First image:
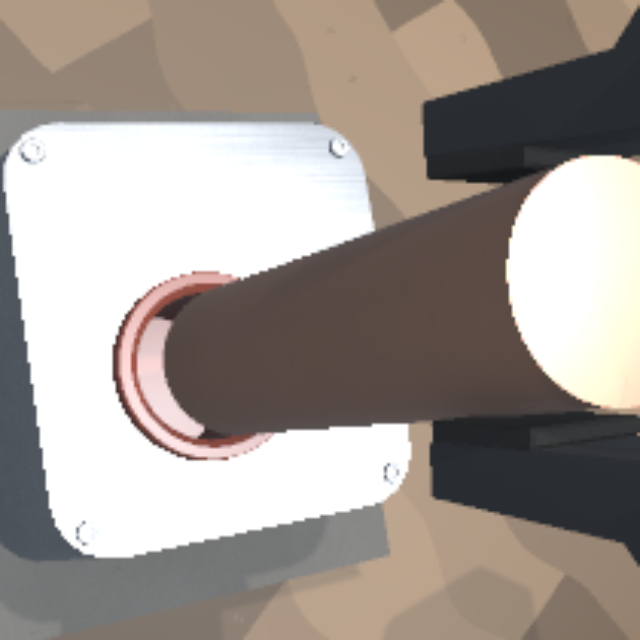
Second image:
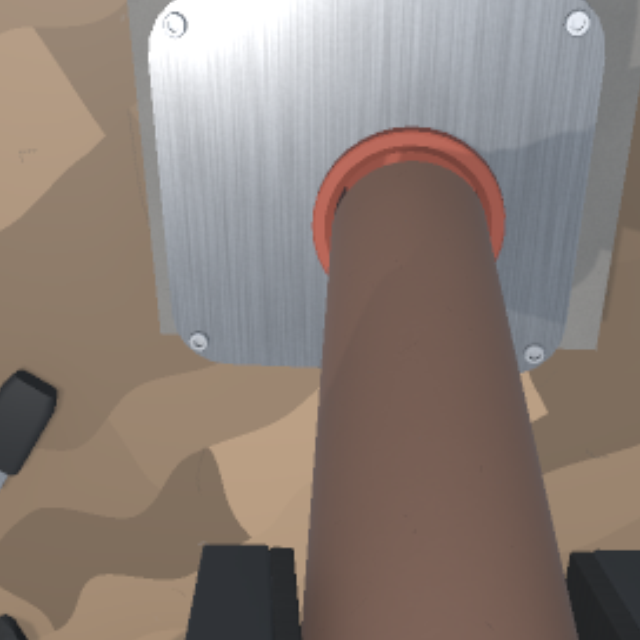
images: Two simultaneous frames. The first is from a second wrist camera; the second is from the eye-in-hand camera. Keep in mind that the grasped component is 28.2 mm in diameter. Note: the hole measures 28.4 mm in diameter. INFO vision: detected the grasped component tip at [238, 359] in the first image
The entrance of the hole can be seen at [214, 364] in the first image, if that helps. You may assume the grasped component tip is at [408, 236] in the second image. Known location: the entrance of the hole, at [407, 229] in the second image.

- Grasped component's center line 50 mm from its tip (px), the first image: [352, 335]
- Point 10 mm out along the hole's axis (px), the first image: [235, 357]
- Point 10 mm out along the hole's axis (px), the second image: [405, 249]
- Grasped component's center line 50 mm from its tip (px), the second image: [418, 387]
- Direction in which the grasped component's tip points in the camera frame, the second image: [0.08, -0.60, 0.79]
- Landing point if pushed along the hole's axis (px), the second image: [409, 221]
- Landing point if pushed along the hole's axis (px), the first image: [222, 365]

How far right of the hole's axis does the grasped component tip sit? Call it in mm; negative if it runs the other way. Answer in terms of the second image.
0.3

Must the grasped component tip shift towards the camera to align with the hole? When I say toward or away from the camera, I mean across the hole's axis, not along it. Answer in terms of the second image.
No

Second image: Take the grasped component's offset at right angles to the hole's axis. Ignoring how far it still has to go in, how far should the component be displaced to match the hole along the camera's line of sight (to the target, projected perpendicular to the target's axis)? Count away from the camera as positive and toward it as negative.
+1.6 mm

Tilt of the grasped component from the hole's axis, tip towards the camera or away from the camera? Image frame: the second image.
Towards

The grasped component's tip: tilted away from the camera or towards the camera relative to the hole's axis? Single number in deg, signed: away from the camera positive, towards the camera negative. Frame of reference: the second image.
-3.7

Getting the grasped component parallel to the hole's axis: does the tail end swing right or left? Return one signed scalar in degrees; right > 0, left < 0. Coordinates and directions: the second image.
-3.3

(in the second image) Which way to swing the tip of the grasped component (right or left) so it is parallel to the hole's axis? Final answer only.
Right

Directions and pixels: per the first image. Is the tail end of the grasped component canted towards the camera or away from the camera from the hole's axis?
Towards
